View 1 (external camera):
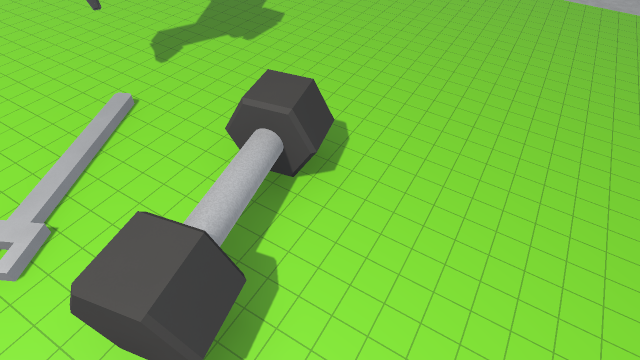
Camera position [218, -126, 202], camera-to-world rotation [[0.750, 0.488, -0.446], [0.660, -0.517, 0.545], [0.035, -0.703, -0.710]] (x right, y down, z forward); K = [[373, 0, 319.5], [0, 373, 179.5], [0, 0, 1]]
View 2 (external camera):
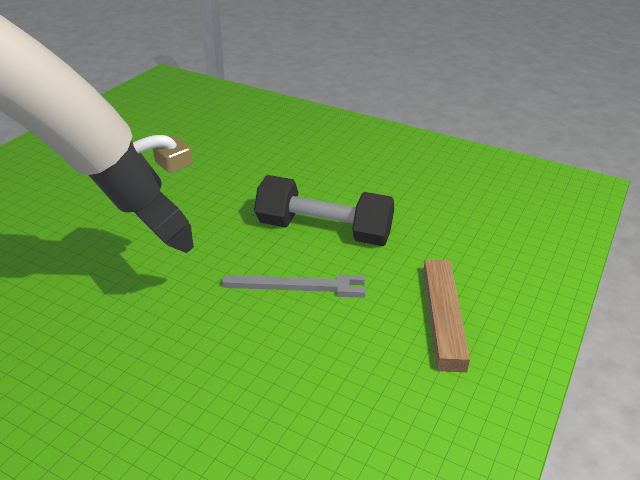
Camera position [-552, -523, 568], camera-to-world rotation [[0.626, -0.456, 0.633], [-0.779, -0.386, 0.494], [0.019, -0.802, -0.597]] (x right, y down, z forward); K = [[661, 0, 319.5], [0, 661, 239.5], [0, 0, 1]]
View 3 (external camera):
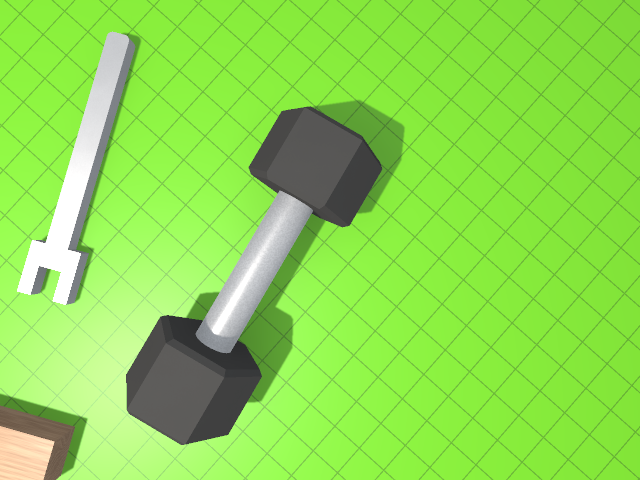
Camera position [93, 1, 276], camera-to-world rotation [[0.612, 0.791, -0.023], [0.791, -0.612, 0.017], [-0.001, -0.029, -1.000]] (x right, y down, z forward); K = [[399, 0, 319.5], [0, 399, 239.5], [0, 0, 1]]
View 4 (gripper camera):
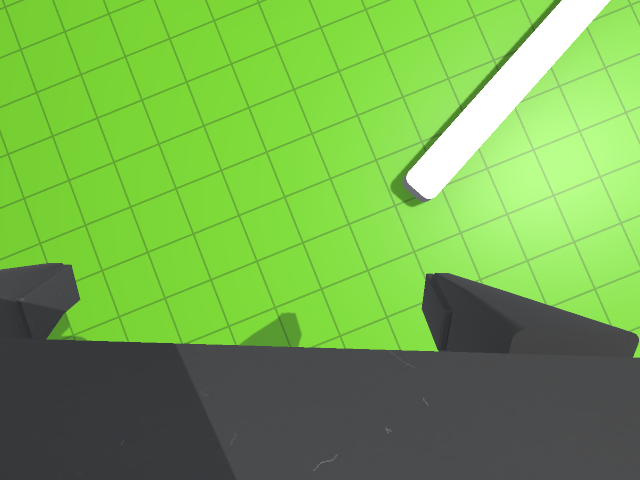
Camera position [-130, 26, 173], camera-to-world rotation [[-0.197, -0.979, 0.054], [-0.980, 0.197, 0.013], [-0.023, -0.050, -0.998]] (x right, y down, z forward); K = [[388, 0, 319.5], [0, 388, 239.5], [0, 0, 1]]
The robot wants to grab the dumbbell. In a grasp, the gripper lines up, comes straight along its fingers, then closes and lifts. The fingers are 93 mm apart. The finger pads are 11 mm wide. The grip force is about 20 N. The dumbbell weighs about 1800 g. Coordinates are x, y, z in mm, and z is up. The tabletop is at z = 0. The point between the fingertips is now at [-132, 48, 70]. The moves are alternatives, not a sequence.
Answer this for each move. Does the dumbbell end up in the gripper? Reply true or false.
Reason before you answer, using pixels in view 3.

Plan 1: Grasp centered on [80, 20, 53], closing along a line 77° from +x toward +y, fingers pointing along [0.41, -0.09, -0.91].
Open fingertips: [258, 247] and [408, 177]
Their height above the table: 53 mm
Way in: clear.
The fingers overlap it by 13 mm from their tips.
They meet a corner or a slope.
That's too steep for friction to hold.
Answer: false

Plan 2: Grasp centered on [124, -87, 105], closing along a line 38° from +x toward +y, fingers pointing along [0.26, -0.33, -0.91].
Open fingertips: [96, 409] and [308, 463]
Their height above the table: 105 mm
Way in: clear.
Between the pads: nothing. They close 44 mm short of it.
Answer: false
